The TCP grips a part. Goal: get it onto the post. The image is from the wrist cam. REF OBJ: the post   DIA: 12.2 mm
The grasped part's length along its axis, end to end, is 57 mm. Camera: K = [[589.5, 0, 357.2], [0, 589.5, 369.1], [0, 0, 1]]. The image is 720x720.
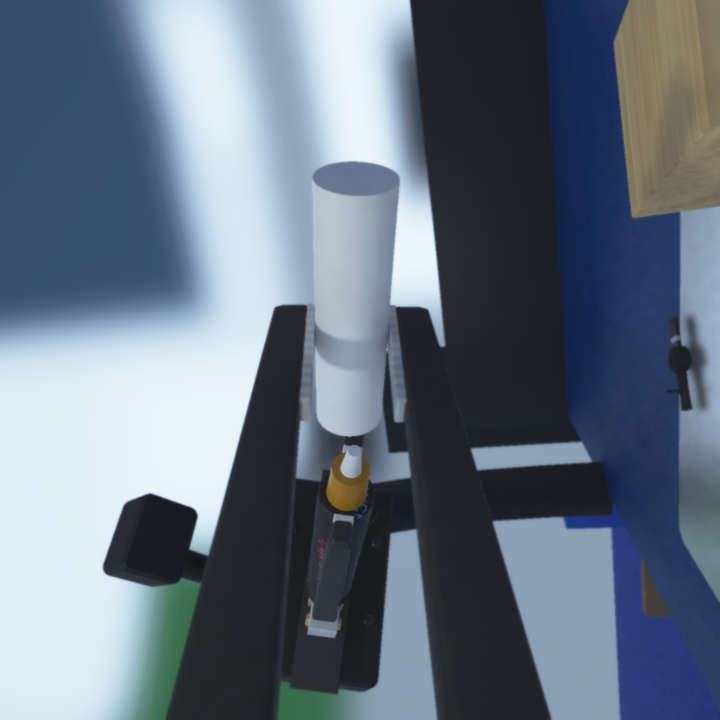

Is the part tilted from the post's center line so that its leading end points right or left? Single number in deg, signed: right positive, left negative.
5
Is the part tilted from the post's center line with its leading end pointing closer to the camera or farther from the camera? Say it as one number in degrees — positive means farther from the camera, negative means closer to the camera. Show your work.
If it were straight, the part would be seen about 35° from end-on
It's seen about 46° from end-on
Its rear end leans 46 - 35 = 11° farther from the camera, so its leading end points closer to the camera
Answer: -11
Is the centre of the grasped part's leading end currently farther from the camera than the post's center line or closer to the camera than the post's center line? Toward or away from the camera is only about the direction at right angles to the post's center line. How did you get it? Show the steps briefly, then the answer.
Leading end at (349, 413), post at (354, 450)
Gap along the axis ≈ 24.2 mm
Pushed straight on, it lands at (340, 465)
Its miss has a component of 16.9 px closer to the camera
Scale that way ≈ 3.24 px/mm
Offset = 16.9 / 3.24 = 5.2 mm
Answer: closer
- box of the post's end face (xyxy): [347, 444, 361, 456]
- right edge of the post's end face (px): (361, 451)
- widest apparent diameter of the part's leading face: 64 px
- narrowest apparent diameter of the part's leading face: 45 px
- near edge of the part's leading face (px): (344, 436)
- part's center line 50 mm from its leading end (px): (355, 213)
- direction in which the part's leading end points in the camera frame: [-0.03, 0.76, 0.64]
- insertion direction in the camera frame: [-0.10, 0.63, 0.77]
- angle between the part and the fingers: 90°
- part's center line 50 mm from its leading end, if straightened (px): (376, 244)
